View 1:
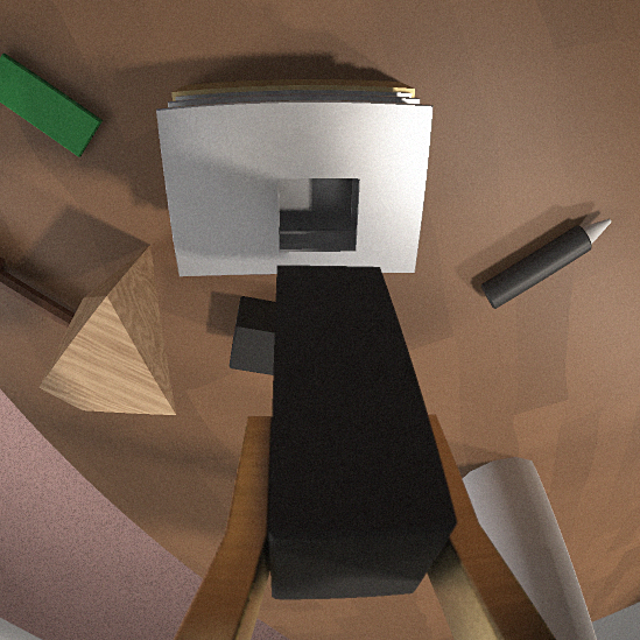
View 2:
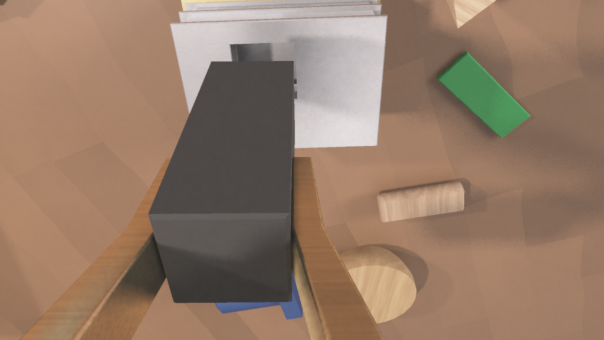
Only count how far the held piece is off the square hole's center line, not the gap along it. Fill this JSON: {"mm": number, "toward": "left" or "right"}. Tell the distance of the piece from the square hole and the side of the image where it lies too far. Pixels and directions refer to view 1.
{"mm": 1.5, "toward": "left"}
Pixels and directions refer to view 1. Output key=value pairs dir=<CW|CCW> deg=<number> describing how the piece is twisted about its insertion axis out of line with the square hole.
dir=CW deg=2
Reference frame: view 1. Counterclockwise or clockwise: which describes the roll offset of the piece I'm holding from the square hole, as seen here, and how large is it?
Clockwise, 2°.
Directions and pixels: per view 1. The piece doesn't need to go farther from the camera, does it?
No, it doesn't.
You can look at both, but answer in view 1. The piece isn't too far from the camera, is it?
Yes, it is.
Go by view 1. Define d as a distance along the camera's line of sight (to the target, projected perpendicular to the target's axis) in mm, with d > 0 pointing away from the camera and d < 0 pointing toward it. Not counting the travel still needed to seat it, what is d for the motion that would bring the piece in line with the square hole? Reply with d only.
-8.8
